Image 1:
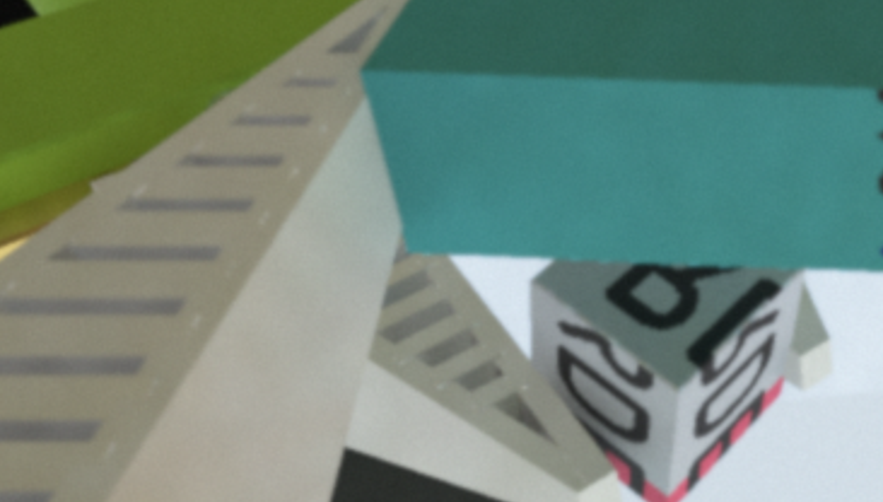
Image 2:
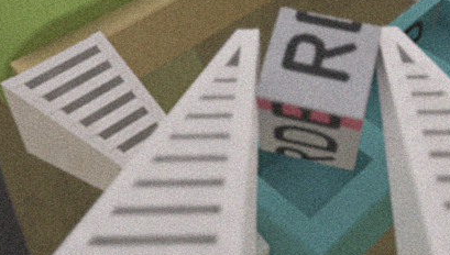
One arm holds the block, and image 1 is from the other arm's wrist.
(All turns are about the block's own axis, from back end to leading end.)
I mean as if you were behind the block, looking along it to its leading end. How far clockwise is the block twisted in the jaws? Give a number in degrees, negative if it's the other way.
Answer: 15

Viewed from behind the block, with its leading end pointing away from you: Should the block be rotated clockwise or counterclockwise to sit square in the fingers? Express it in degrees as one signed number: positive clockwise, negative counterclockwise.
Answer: -15

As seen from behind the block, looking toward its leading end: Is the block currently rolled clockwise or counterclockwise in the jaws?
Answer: clockwise
